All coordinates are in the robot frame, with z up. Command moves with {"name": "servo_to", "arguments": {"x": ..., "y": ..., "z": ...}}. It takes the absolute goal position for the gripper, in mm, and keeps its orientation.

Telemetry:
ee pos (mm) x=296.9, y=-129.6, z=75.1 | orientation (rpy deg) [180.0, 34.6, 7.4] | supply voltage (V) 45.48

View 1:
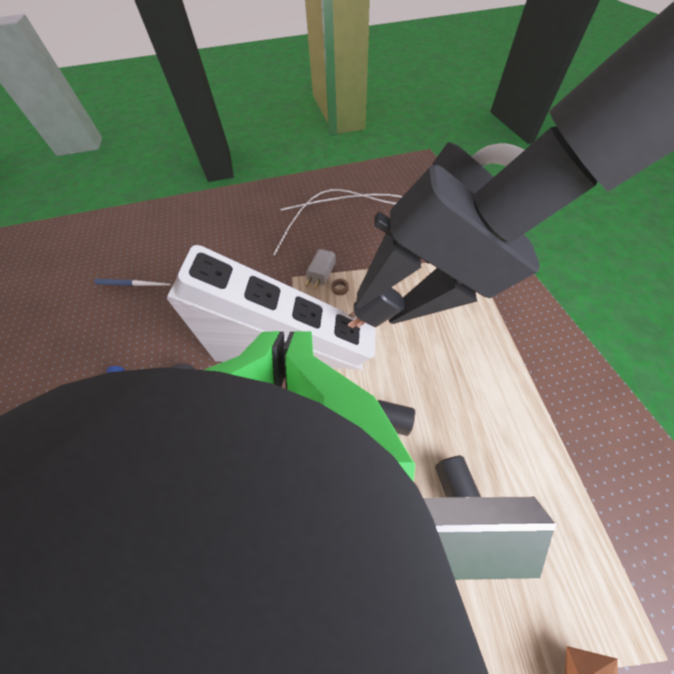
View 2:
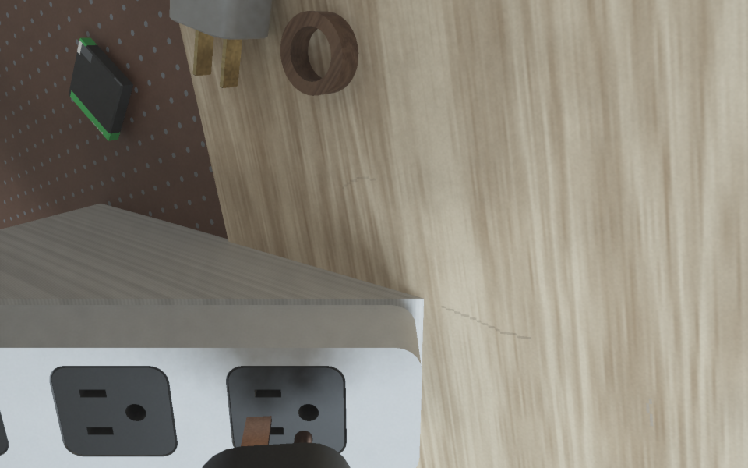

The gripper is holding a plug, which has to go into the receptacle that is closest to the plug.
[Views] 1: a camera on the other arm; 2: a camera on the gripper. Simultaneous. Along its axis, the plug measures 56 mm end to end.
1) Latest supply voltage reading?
45.48 V

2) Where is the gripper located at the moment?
x=296.9, y=-129.6, z=75.1

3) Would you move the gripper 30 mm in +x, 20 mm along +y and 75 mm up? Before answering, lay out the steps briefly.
Now at x=296.9, y=-129.6, z=75.1
Move by x=30.0, y=20.0, z=75.0
x: 296.9 + 30.0 = 326.9
y: -129.6 + 20.0 = -109.6
z: 75.1 + 75.0 = 150.1
Answer: {"name": "servo_to", "arguments": {"x": 326.9, "y": -109.6, "z": 150.1}}
